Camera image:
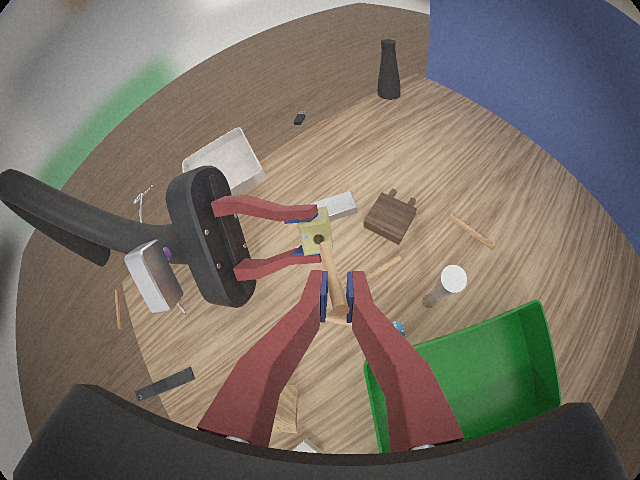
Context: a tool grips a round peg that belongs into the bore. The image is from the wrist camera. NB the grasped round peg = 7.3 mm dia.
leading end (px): [323, 246]
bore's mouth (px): [318, 239]
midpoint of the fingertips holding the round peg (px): [337, 283]
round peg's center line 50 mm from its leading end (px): [334, 286]
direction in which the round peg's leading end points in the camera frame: [-0.10, -0.40, 0.91]
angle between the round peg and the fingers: 10.2 deg
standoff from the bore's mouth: 11.3 mm
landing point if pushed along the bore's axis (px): [324, 240]
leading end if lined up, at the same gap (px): [318, 245]
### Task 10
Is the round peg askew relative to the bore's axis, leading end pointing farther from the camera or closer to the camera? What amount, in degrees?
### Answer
closer, 0.7 deg
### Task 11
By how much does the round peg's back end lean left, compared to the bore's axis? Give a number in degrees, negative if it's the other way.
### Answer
-7.2
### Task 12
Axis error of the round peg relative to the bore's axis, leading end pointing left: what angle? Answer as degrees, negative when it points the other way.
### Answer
7.2
